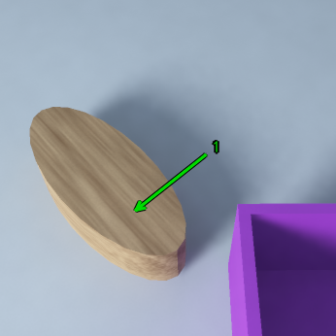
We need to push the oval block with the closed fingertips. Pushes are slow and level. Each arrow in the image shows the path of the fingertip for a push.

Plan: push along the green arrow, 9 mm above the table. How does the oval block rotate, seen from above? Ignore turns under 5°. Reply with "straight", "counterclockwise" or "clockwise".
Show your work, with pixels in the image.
The push goes from [205, 155] to [136, 209].
In the image, it goes mostly left.
The center of mass is at [106, 188]. Projected to the push's height, it's at [107, 192].
The push's line passes below the center of mass.
Pushing left, below the center of mass, turns it clockwise.
Answer: clockwise
